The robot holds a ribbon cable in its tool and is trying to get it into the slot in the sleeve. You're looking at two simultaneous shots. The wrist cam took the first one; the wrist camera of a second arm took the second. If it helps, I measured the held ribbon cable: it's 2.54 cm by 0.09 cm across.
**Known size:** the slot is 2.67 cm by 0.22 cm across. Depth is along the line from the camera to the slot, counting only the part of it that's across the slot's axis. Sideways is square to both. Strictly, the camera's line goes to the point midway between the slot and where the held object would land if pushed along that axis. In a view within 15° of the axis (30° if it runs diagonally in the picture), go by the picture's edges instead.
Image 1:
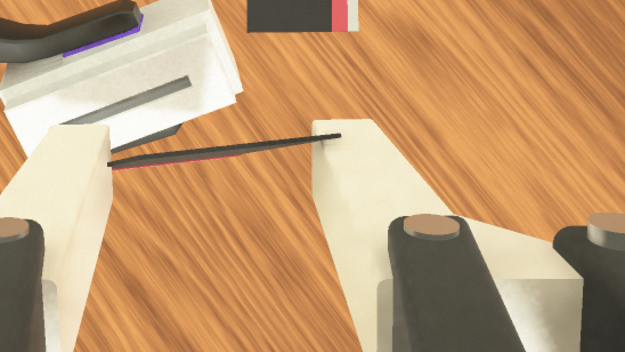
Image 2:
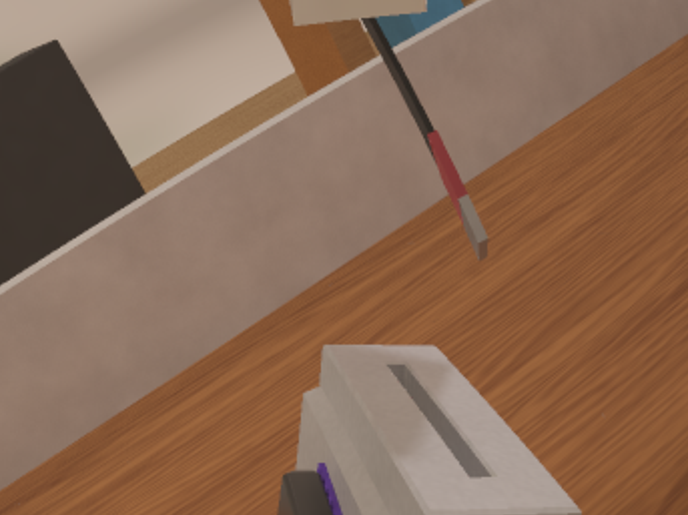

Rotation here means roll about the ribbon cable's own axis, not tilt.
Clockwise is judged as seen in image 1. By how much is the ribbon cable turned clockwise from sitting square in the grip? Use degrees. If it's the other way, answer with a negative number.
-6
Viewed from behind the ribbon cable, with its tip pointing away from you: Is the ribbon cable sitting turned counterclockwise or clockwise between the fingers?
Counterclockwise
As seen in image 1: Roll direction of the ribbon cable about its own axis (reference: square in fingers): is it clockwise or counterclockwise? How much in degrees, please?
6 degrees counterclockwise
